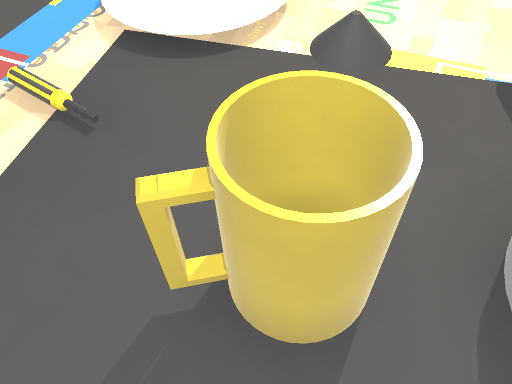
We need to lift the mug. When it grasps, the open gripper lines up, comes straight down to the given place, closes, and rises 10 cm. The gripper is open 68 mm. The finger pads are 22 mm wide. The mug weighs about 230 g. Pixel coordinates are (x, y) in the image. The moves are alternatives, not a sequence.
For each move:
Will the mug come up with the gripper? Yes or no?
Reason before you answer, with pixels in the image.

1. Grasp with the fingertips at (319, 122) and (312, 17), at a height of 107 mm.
Way in: clear.
Between the pads: nothing. They close 5 mm short of it.
Answer: No

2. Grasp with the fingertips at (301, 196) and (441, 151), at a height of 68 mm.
Way in: clear.
The fingers overlap it by 34 mm from their tips.
Width at the pads: 4 mm
Once gripped, the pads press on it about 10° from head-on.
Weight: about 230 g
Center of mass: (289, 229), 41 mm horizontally from the middle of where it's gripped
The pads can hold that.
Answer: Yes

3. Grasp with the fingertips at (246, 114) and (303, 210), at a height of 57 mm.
Way in: clear.
The fingers overlap it by 45 mm from their tips.
Width at the pads: 5 mm
Once gripped, the pads press on it about 5° from head-on.
Weight: about 230 g
Center of mass: (289, 229), 34 mm horizontally from the middle of where it's gripped
The pads can hold that.
Answer: Yes

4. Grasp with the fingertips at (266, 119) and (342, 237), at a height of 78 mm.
Way in: a finger hits the mug at (325, 213).
Answer: No

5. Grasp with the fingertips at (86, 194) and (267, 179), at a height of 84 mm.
Way in: clear.
The fingers overlap it by 18 mm from their tips.
Width at the pads: 33 mm
Once gripped, the pads press on it about 5° from head-on.
Weight: about 230 g
Center of mass: (289, 229), 37 mm horizontally from the middle of where it's gripped
The pads can hold that.
Answer: Yes

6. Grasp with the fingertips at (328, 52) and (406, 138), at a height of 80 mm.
Way in: a finger hits the mug at (398, 104).
Answer: No

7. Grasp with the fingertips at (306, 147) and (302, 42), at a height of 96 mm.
Way in: clear.
The fingers overlap it by 6 mm from their tips.
Width at the pads: 5 mm
Once gripped, the pads press on it about 5° from head-on.
Weight: about 230 g
Center of mass: (289, 229), 37 mm horizontally from the middle of where it's gripped
The pads can hold that.
Answer: Yes

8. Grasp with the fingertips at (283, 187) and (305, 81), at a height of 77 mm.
Way in: clear.
The fingers overlap it by 25 mm from their tips.
Width at the pads: 8 mm
Once gripped, the pads press on it about 5° from head-on.
Weight: about 230 g
Center of mass: (289, 229), 36 mm horizontally from the middle of where it's gripped
The pads can hold that.
Answer: Yes
